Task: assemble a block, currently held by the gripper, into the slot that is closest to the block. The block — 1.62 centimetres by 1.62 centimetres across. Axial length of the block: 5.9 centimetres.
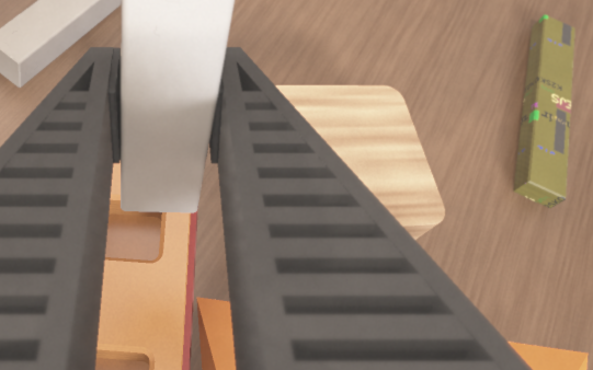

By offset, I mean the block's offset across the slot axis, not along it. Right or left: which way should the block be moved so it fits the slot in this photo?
left
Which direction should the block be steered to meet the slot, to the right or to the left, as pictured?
It should be steered to the left.
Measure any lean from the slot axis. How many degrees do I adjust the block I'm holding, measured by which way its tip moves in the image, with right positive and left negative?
3°
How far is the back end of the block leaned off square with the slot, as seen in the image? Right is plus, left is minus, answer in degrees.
3°
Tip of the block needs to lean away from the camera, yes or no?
Yes
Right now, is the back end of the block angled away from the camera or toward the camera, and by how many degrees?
Away from the camera, 8 degrees
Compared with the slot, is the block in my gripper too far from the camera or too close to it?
It's too close to the camera.
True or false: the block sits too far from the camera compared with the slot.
False
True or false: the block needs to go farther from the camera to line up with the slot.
True
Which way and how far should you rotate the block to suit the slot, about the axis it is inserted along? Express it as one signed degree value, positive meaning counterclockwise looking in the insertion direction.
-4°
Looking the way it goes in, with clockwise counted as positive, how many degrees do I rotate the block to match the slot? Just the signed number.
+4
